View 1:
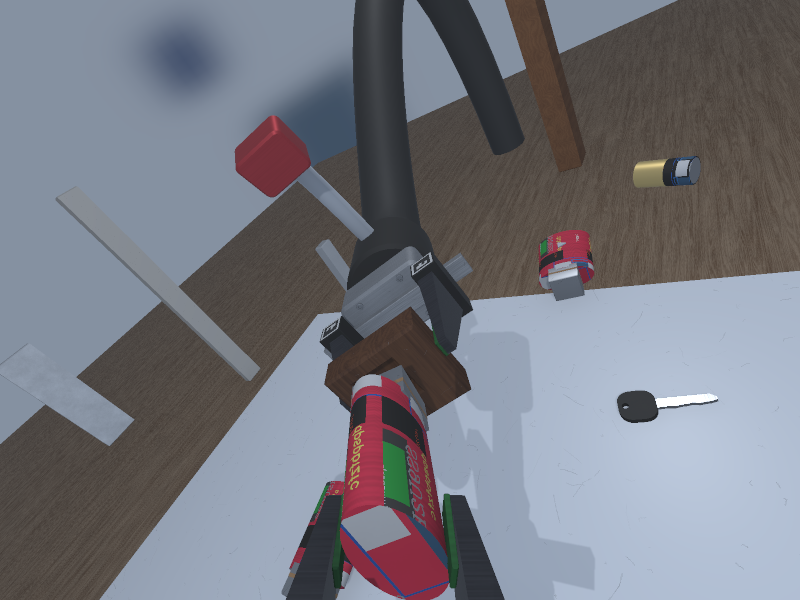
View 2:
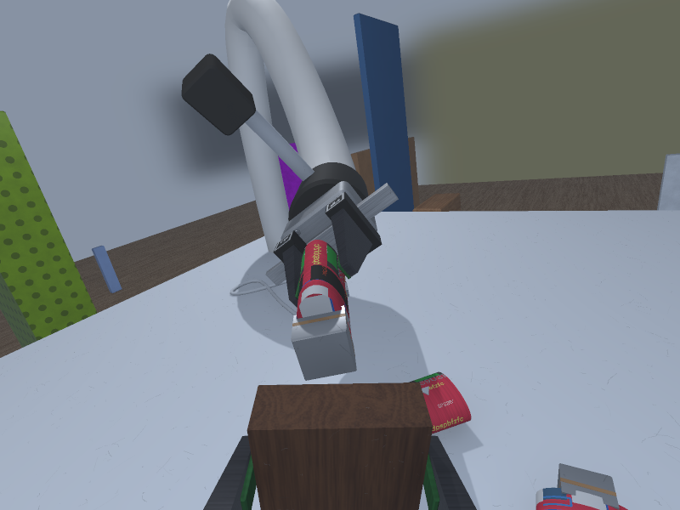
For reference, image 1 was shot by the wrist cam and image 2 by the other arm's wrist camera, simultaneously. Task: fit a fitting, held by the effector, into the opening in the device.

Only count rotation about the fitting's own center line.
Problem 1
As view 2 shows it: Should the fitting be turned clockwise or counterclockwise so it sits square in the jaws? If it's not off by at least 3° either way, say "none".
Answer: Counterclockwise
